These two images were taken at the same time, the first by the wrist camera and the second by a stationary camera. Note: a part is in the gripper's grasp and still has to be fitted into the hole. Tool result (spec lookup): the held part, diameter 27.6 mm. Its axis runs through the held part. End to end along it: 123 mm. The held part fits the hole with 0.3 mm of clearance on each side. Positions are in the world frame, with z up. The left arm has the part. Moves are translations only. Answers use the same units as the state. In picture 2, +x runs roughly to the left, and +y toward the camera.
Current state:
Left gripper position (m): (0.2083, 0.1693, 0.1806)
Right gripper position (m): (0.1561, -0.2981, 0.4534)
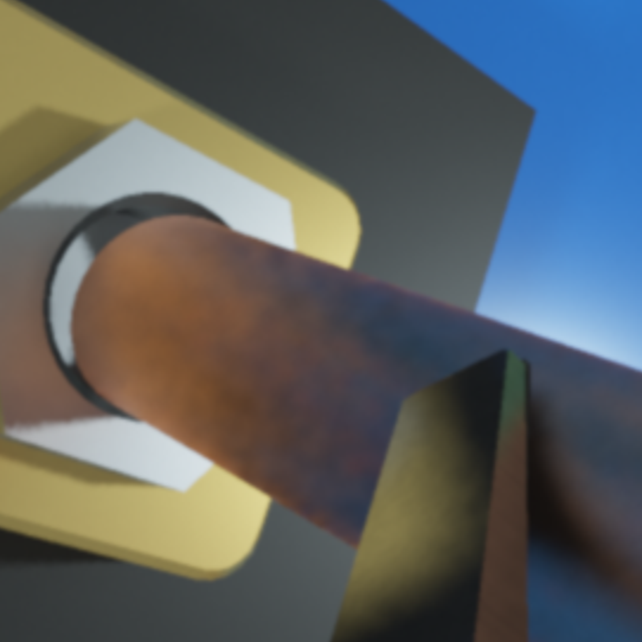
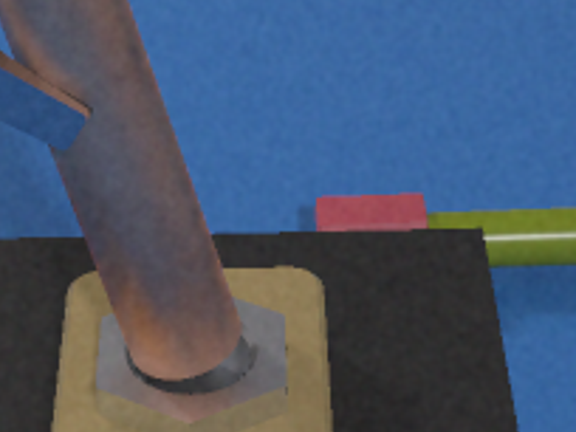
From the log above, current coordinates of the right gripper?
(0.1561, -0.2981, 0.4534)

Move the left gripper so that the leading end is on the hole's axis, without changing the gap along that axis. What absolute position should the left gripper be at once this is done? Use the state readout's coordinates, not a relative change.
(0.2071, 0.1691, 0.1806)
